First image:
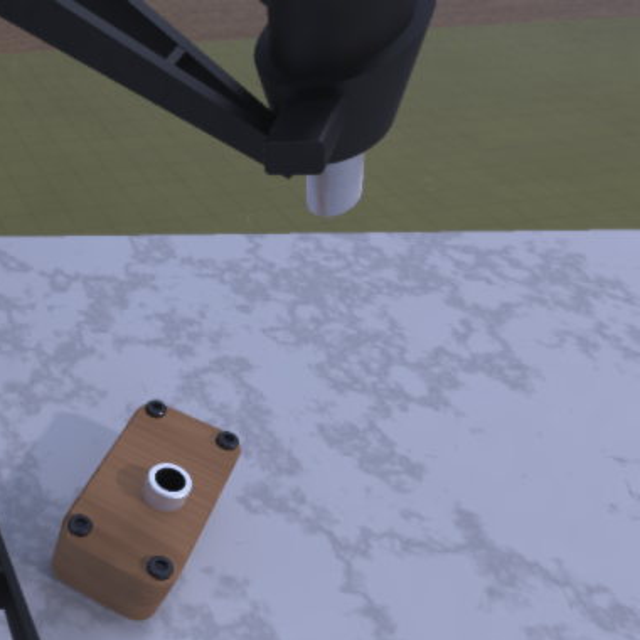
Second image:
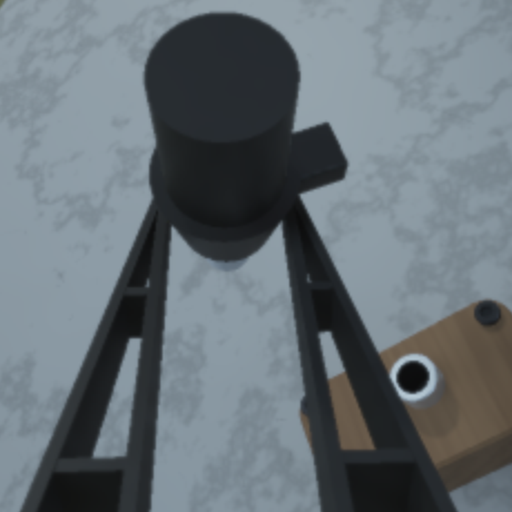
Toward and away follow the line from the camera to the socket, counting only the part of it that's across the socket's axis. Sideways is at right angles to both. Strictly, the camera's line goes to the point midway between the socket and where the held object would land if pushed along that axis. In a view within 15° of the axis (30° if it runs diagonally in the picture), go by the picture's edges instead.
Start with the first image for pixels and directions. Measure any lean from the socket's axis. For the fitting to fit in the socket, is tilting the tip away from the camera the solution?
No

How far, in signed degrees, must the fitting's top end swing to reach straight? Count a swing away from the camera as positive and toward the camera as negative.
+25.8°

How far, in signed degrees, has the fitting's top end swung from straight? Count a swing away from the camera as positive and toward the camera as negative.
-25.8°

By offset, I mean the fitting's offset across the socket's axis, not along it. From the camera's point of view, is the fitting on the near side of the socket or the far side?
The far side.

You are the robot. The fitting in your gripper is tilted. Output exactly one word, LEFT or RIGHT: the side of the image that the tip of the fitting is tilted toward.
RIGHT

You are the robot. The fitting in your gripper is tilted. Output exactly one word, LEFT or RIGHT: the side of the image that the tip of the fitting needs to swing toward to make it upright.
LEFT

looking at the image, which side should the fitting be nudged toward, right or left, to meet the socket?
left

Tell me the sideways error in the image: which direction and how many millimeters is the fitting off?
Right, 4 mm
